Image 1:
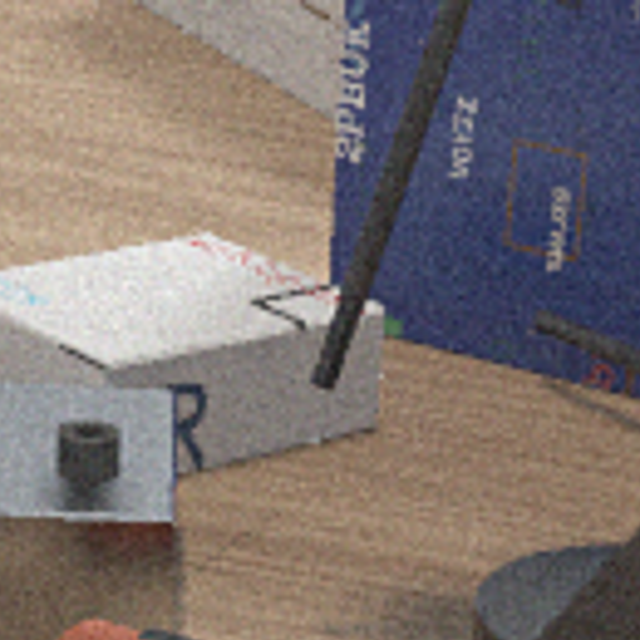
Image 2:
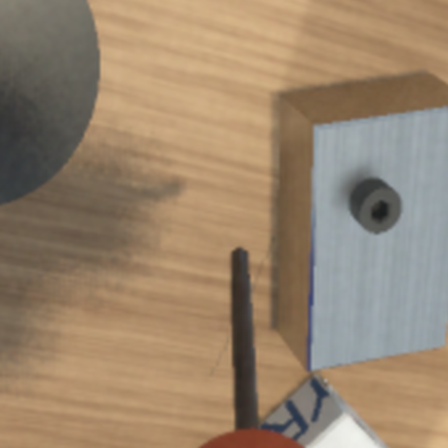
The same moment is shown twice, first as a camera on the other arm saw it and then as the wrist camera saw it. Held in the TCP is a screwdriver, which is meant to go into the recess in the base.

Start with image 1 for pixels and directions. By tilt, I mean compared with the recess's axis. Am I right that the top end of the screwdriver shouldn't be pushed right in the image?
Yes
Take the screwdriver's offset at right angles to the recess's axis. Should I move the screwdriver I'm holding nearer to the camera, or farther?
I should move it nearer.
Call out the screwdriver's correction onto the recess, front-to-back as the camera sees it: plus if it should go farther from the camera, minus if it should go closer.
-1.2 mm
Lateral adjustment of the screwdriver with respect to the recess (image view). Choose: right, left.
Left
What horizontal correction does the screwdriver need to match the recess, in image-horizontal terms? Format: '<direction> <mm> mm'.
left 27.6 mm
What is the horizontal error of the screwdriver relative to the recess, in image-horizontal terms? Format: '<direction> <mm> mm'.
right 27.6 mm
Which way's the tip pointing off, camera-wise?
Toward the camera.
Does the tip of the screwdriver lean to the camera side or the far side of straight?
It leans to the camera side, by 2°.
